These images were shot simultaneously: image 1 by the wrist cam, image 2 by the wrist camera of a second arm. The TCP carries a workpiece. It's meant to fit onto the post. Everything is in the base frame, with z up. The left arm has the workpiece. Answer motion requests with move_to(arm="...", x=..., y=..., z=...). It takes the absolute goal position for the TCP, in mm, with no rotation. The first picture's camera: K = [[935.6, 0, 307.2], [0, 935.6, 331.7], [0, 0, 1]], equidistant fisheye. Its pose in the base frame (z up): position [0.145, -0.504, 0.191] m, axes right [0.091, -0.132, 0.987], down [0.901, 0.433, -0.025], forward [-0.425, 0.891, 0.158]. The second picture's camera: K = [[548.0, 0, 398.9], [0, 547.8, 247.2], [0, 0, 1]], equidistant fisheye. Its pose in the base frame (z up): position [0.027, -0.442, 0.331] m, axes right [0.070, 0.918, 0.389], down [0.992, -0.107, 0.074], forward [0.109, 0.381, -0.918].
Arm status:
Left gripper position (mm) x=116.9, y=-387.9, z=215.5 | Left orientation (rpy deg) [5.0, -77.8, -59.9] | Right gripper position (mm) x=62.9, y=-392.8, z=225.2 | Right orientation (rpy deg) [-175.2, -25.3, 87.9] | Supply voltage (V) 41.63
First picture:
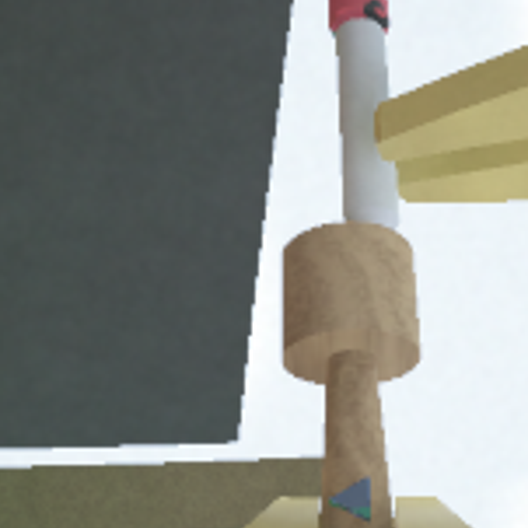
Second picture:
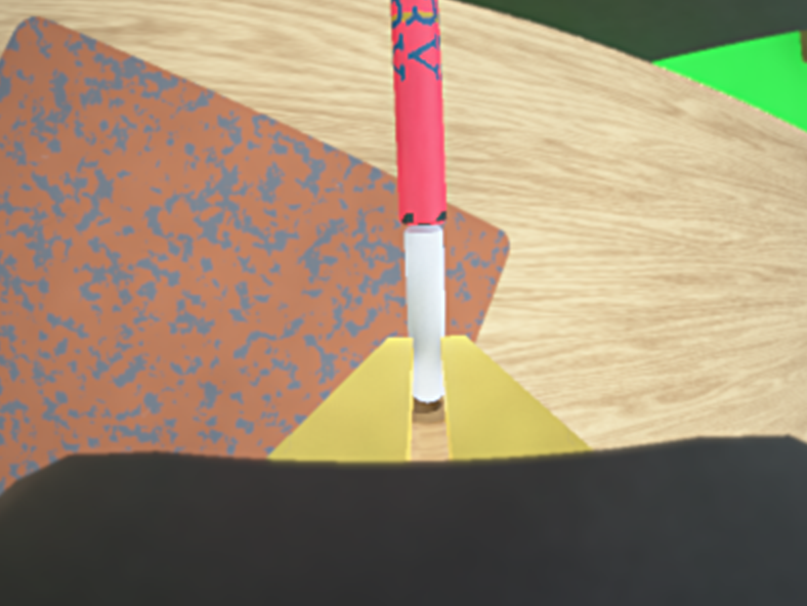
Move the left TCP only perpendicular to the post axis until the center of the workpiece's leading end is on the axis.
move_to(arm="left", x=117.2, y=-388.4, z=219.3)
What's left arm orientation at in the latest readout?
[5.0, -77.8, -59.9]
